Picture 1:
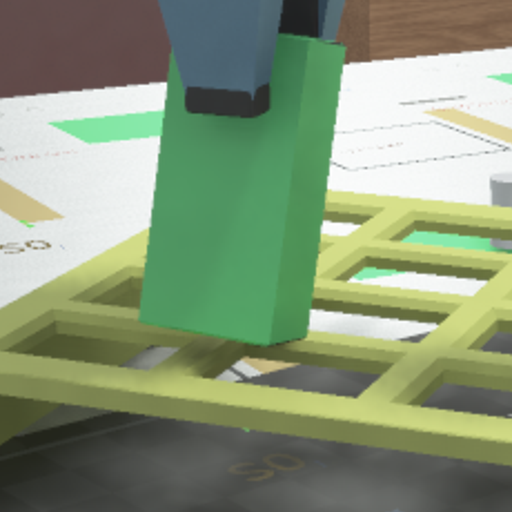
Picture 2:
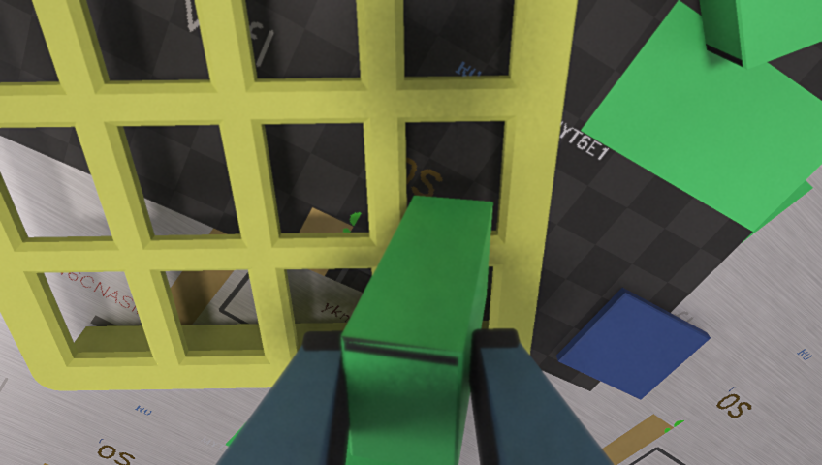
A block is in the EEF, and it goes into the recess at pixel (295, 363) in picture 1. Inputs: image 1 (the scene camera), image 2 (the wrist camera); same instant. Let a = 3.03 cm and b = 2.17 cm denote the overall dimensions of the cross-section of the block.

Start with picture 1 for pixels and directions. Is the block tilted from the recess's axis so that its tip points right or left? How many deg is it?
Left, 7.9°
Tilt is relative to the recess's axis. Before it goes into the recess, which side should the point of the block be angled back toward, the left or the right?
It should be angled back toward the right.
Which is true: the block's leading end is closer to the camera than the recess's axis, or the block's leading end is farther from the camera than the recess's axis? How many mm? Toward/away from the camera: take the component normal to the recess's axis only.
Farther, 7.5 mm
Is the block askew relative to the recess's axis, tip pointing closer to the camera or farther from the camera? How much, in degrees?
Closer, 10.4°
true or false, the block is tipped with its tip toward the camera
true
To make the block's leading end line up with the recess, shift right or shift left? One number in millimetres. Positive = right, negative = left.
+15.2
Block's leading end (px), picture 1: (223, 331)
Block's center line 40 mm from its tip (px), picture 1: (247, 146)
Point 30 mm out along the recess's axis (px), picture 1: (294, 227)
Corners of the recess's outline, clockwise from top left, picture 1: (191, 373), (244, 335), (396, 354), (350, 394)
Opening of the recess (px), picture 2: (454, 185)
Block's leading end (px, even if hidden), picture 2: (451, 245)
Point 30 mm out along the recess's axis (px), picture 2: (464, 241)
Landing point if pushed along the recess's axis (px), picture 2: (450, 237)
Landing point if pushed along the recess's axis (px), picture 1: (223, 353)
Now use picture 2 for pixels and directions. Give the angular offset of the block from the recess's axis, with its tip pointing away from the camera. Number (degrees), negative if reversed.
+5.3
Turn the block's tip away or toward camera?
toward
